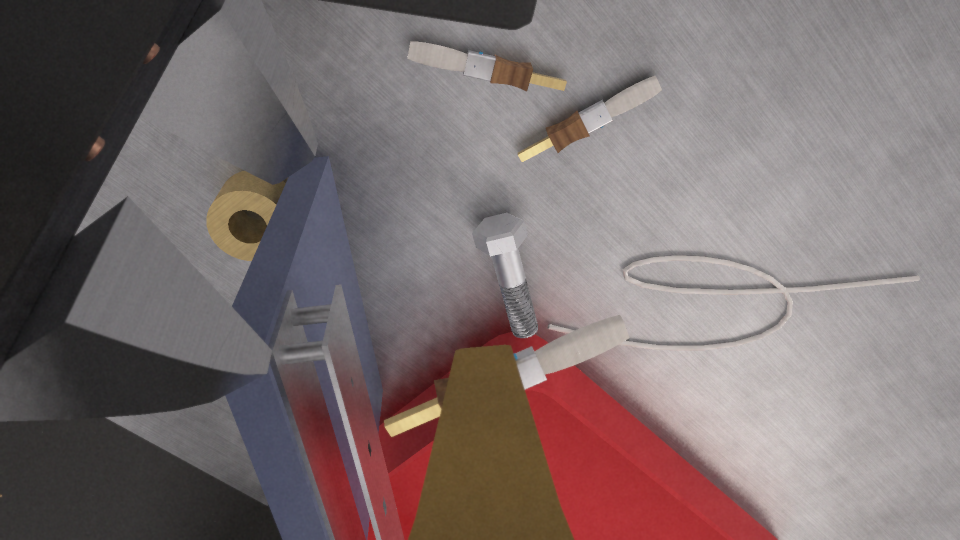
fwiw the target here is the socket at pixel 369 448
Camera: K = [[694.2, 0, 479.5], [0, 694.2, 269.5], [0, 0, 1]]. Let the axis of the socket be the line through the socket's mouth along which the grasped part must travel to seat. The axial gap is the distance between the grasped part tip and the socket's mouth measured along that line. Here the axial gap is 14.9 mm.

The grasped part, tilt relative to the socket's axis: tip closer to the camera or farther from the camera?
Farther
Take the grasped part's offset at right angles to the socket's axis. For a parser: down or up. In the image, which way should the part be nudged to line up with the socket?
down
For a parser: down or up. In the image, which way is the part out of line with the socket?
up
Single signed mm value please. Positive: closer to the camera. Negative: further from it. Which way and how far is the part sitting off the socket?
54.6
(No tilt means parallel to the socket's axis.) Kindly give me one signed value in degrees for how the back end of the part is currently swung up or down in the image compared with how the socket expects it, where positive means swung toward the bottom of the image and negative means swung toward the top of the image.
-17°
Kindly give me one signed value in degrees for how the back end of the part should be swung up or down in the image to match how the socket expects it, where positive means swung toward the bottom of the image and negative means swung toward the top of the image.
+17°
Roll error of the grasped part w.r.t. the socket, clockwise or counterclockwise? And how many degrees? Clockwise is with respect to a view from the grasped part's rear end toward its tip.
Can't tell exactly from this view: probably between 21° clockwise and 9° counterclockwise. I'd look again from closer, or from another side.
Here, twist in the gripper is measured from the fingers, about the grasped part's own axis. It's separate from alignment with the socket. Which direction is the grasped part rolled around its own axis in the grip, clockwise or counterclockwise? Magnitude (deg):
Unclear from this view: somewhere between 5° clockwise and 25° counterclockwise. I'd look again from closer, or from another side.
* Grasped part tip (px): (387, 428)
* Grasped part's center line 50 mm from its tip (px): (592, 340)
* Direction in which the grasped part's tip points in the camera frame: [-0.91, 0.40, 0.04]
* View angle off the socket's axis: 79°
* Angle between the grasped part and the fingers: 99°
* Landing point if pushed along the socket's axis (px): (322, 435)
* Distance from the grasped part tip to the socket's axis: 54.8 mm
